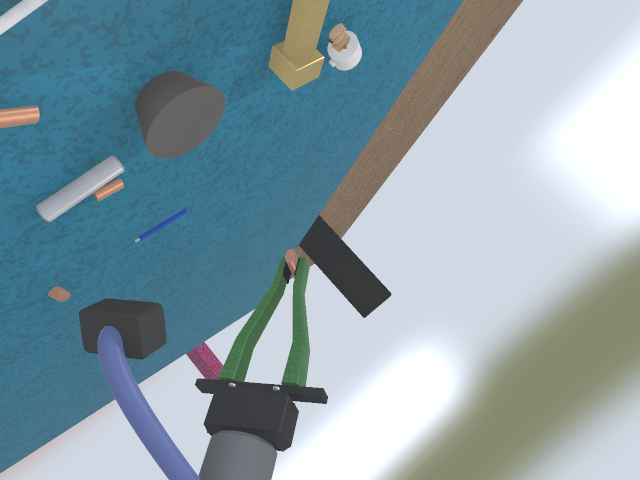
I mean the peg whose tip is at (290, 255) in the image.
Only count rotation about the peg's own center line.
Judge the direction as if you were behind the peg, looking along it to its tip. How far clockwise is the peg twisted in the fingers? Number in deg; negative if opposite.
+12.5
